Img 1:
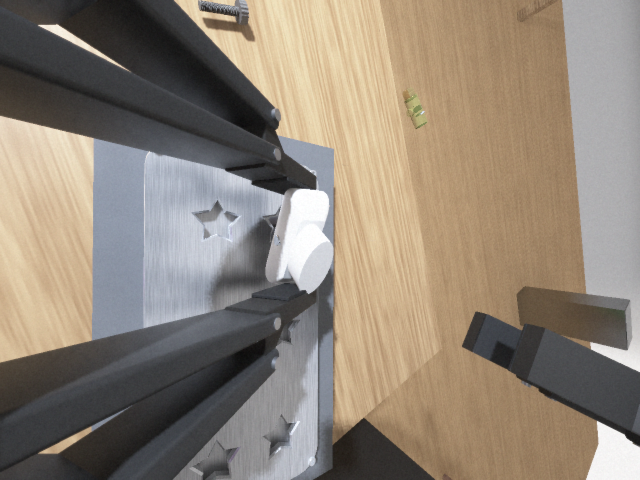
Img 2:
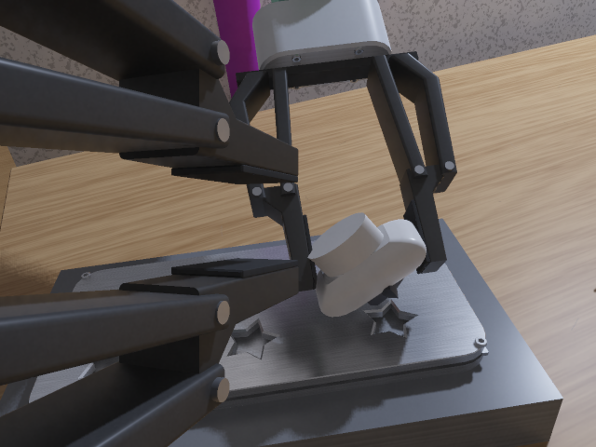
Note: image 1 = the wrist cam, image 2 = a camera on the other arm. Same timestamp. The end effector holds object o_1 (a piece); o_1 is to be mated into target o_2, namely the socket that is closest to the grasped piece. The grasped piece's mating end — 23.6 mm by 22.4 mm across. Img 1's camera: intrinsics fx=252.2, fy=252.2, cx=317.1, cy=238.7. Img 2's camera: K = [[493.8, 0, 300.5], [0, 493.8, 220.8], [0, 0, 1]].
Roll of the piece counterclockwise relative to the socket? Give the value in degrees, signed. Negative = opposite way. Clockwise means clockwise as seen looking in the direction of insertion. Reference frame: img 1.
0
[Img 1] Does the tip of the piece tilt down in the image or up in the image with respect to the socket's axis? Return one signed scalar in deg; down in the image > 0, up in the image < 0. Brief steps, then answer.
Tip at (283, 222)
30 mm back along its center line: (304, 252)
If it were straight, that would be at (308, 218)
The difference has a component of 32.7 px down in the image
At about 1.96 px/mm, that's 32.7 / 1.96 = 16.7 mm
Its back end leans asin(16.7 / 30) = 34° that way, so its tip points up in the image
Answer: -34
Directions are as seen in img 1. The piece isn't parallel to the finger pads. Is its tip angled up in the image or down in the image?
Up
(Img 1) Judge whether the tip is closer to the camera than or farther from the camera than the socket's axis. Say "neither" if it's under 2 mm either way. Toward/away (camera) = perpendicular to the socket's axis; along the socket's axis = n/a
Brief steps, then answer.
Img 1: tip at (283, 222), socket at (282, 224)
Img 2: tip at (387, 288), socket at (389, 319)
Let g be the gap along the axis, d the offset away from img 1's camera, and s the offset downward in img 1
s ≈ -1.2 mm
In img 1 it looks 1.1 mm out along the axis: 0.41 g + 0.91 d + 0.01 s = 1.1
In img 2 it looks 14.6 mm out along the axis: 0.71 g - 0.64 d - 0.3 s = 14.6
Solving: g = 15.0 mm, d = -5.6 mm
Answer: Closer
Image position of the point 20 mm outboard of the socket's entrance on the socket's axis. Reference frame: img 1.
(296, 222)
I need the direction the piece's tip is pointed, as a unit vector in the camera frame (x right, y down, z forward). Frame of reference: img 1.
[-0.44, -0.56, 0.70]
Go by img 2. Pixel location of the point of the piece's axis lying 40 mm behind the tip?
(340, 240)
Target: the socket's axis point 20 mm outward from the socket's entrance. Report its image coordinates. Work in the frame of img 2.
(390, 288)
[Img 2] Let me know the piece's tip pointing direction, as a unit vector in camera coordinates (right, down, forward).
[0.62, 0.61, 0.49]
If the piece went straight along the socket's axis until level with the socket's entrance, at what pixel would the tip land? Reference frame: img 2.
(387, 311)
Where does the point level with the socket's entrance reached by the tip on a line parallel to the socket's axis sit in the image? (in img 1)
(274, 223)
